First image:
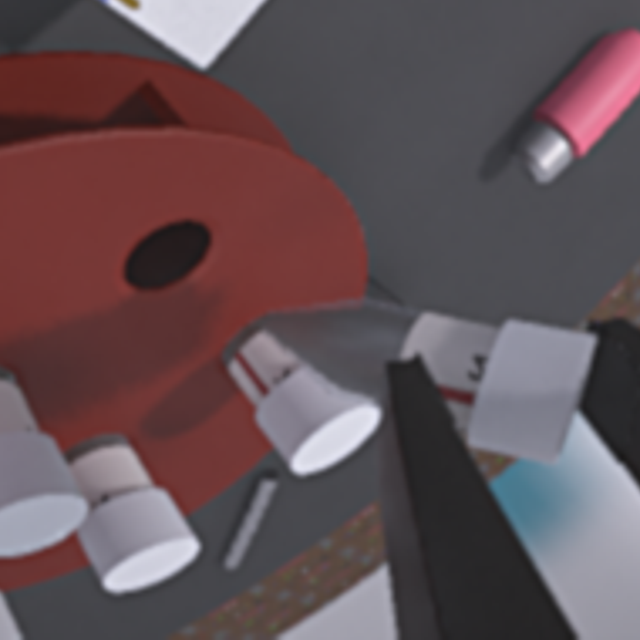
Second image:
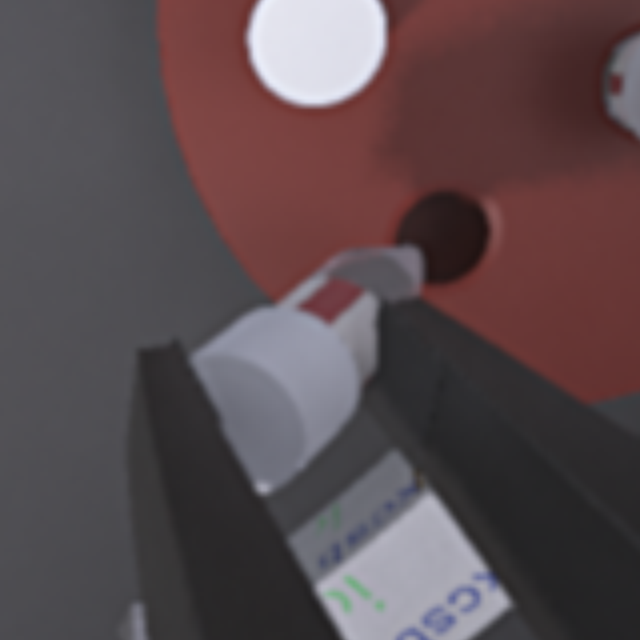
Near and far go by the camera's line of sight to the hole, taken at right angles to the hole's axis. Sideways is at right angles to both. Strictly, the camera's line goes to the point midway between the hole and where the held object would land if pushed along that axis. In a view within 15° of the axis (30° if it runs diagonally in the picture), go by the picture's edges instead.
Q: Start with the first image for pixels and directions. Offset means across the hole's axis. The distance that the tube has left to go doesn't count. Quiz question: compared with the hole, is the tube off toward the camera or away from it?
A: Away from it
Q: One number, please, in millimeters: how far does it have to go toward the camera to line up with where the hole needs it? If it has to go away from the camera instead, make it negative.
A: +5.0 mm
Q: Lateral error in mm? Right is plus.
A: 6.9 mm
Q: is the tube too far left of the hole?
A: no
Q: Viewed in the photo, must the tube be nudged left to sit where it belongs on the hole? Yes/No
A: Yes
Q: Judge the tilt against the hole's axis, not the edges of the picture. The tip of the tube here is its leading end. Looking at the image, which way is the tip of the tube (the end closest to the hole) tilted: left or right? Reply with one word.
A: left
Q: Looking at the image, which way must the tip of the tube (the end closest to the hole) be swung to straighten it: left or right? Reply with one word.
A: right
